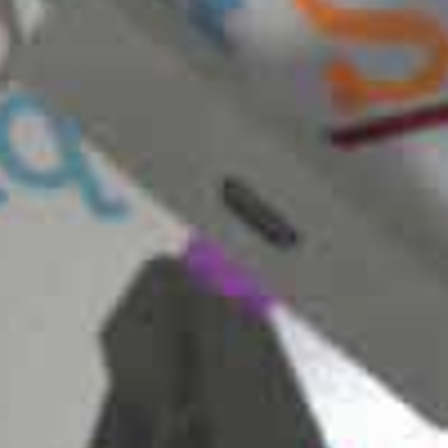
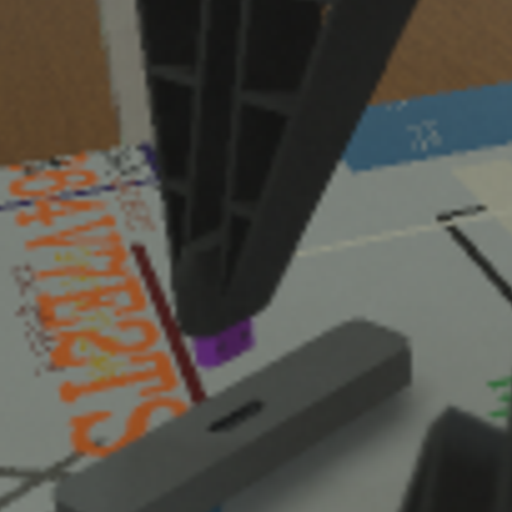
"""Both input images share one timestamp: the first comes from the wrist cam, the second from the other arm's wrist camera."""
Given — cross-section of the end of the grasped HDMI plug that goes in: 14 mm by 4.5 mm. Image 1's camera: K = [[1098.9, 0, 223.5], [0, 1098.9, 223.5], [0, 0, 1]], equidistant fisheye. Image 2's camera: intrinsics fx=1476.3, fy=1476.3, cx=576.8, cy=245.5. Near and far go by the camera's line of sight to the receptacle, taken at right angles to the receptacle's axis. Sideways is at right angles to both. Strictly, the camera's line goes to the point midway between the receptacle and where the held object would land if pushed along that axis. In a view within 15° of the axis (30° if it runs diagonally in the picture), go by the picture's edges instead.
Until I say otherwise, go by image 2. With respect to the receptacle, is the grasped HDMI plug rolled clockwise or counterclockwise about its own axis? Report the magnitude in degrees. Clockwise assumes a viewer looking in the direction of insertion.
0°
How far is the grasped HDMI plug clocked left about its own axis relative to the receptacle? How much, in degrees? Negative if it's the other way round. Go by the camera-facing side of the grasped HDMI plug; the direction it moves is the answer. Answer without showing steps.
0
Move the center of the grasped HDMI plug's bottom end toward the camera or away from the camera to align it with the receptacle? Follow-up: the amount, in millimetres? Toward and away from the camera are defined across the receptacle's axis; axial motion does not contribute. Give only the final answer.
0.0 mm
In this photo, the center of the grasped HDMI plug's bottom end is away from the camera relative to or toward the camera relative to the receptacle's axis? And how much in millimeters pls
0.0 mm
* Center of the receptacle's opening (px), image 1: (257, 216)
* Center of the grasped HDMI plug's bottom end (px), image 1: (226, 274)
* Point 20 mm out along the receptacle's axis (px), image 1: (217, 292)
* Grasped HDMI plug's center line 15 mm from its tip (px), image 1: (191, 340)
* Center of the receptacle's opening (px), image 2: (238, 416)
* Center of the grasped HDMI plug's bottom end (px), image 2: (229, 354)
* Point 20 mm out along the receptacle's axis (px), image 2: (226, 337)
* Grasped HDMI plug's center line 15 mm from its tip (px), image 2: (220, 293)
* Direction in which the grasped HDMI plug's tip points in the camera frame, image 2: [0.02, 0.90, 0.45]
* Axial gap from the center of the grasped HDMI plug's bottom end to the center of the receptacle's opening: 15.7 mm
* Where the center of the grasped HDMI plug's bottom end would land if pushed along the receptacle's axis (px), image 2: (238, 416)
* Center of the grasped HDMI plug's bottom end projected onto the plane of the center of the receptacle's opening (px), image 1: (257, 215)
